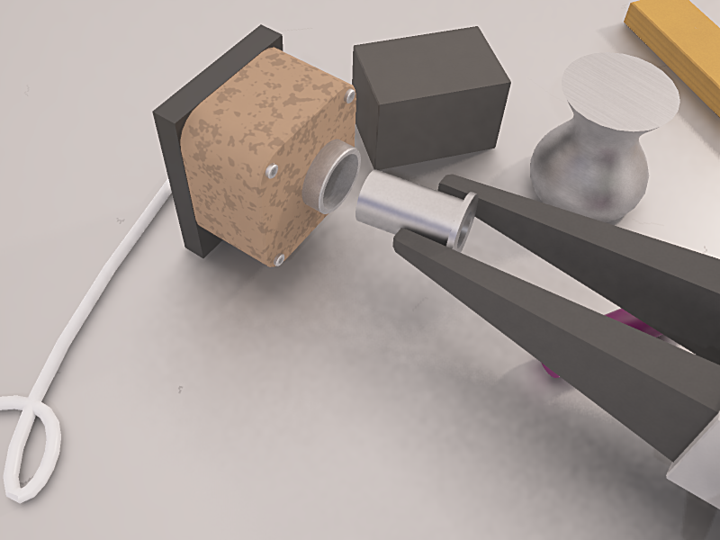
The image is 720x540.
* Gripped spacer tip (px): (367, 195)
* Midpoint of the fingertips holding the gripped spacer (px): (419, 209)
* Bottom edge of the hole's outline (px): (326, 208)
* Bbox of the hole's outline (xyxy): [323, 153, 358, 209]
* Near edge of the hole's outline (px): (330, 176)
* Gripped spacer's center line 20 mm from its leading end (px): (425, 216)
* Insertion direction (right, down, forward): [-0.83, -0.47, 0.31]
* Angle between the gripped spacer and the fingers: 9°
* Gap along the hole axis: 9.8 mm
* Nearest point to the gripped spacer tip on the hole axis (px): (366, 195)
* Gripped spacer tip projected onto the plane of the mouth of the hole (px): (342, 182)

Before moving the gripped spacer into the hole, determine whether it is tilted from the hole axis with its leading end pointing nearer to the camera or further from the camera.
Nearer

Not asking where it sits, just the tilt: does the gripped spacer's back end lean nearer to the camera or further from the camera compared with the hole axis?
Further

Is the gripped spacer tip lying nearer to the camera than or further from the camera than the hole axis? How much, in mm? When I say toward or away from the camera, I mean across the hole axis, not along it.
1.0 mm further
